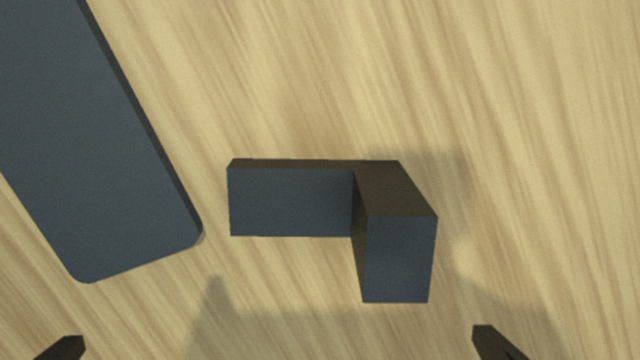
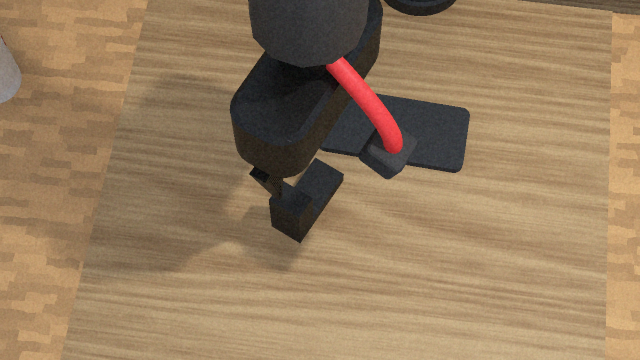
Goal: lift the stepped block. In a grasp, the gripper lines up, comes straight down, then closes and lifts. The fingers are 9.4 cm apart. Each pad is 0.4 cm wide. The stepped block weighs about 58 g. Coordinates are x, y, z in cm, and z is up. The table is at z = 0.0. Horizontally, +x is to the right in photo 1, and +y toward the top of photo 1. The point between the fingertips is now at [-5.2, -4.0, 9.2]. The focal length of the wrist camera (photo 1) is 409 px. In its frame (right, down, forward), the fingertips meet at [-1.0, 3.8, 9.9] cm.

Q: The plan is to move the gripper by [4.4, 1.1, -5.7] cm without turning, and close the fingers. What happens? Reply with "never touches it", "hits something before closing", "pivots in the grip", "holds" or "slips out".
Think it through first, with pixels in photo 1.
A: Open fingertips: [283, 207] and [538, 201]
Their height above the table: 3.5 cm
Way in: clear.
The fingers overlap it by 2.7 cm from their tips.
Width at the pads: 2.2 cm
Once gripped, the pads press on it about 5° from head-on.
Weight: about 58 g
Center of mass: [346, 211], 1.7 cm horizontally from the middle of where it's gripped
The pads can hold that.
Answer: holds
